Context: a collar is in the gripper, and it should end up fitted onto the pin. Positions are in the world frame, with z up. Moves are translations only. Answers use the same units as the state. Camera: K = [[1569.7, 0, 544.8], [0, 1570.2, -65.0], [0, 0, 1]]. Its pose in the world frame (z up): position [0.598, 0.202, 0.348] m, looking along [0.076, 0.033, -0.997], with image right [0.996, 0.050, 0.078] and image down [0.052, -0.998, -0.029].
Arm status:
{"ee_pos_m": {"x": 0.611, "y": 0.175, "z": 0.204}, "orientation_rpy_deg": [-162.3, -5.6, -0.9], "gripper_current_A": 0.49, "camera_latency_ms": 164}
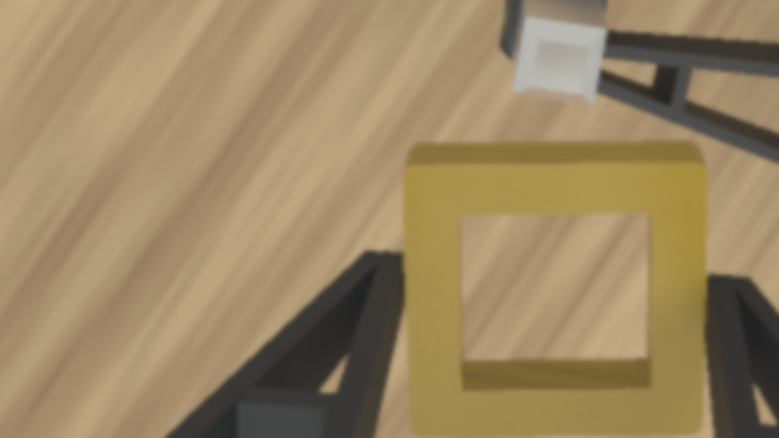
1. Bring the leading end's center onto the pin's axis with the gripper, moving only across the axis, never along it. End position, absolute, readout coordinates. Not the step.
{"x": 0.612, "y": 0.179, "z": 0.205}
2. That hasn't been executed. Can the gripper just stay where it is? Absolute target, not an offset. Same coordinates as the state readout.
{"x": 0.611, "y": 0.175, "z": 0.204}
